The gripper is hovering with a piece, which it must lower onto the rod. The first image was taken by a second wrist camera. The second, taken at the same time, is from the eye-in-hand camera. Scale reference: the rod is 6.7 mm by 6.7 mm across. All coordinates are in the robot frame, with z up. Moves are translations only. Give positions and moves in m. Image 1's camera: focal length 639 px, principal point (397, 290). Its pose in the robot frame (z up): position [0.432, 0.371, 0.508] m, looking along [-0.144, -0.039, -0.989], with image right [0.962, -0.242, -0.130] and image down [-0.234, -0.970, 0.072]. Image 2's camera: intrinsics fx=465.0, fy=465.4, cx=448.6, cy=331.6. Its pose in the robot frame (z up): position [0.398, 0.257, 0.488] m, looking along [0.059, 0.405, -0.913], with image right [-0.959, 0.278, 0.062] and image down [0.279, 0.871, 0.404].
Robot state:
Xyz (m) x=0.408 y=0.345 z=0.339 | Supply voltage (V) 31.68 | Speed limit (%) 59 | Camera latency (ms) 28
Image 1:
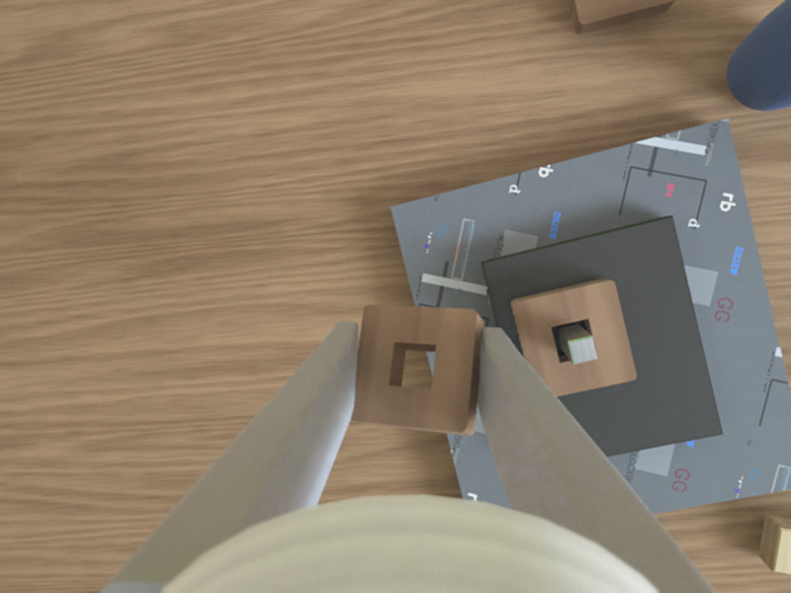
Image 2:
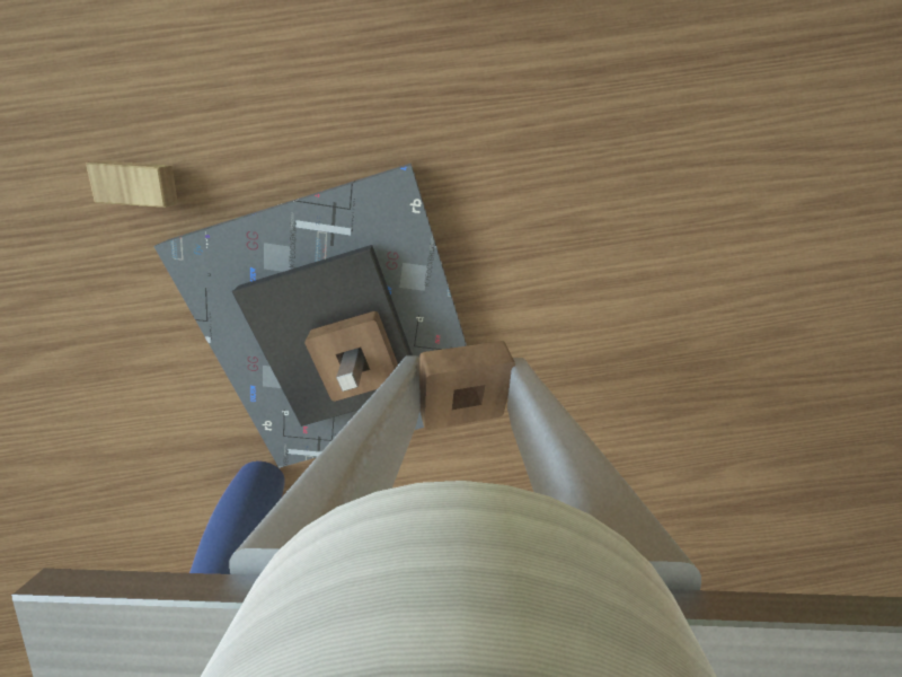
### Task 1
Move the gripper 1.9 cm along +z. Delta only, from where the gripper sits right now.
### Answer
x=0.000 y=0.000 z=0.019
